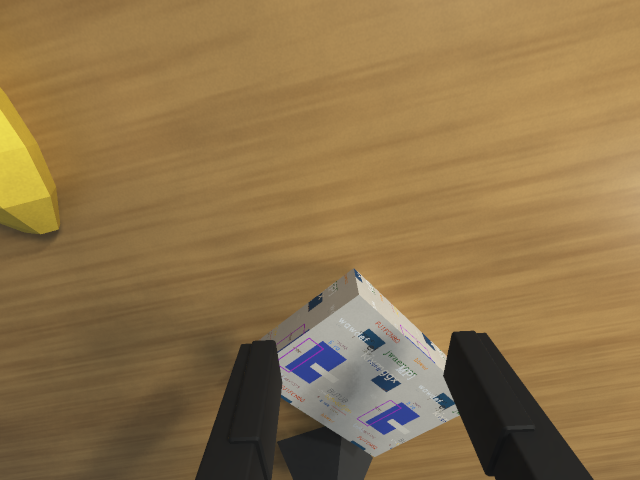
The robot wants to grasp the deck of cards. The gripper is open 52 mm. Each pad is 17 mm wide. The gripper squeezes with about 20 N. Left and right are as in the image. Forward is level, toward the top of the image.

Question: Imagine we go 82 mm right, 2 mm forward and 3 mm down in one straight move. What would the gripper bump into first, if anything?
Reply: Nothing
